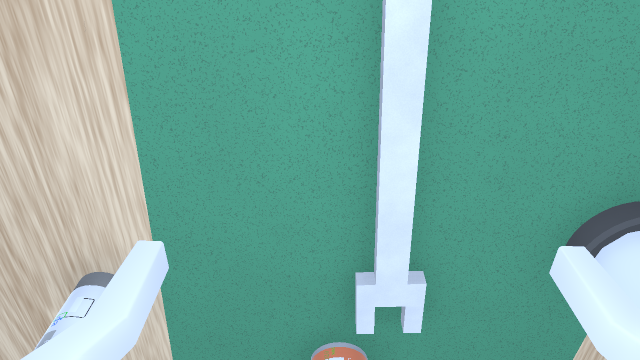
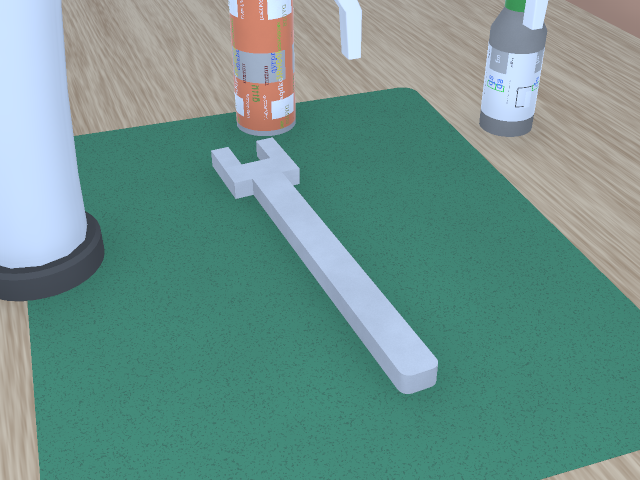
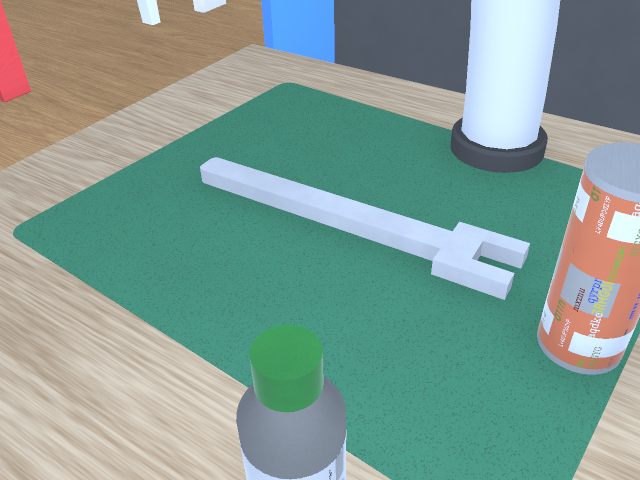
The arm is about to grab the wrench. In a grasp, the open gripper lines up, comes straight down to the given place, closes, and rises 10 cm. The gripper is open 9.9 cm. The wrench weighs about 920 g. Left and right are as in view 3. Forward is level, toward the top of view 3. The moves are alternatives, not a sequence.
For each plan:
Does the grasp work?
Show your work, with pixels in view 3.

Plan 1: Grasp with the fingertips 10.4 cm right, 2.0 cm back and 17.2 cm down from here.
Open fingertips: (326, 251) and (388, 190)
Their height above the table: 0.8 cm
Way in: clear.
The fingers overlap it by 0.7 cm from their tips.
Width at the pads: 2.4 cm
Once gripped, the pads press on it head-on.
Weight: about 920 g
Center of mass: (357, 218), 0.1 cm horizontally from the middle of where it's gripped
The pads can hold that.
Answer: Yes.

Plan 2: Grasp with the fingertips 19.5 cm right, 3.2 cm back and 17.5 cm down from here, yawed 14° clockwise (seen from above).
Open fingertips: (433, 255) and (508, 204)
Their height above the table: 0.4 cm
Way in: a finger hits the wrench at (430, 243).
Answer: No.

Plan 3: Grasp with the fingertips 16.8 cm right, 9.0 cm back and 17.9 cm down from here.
Open fingertips: (422, 322) and (477, 245)
Their height above the table: 0.0 cm
Way in: a finger hits the wrench at (476, 227).
Answer: No.
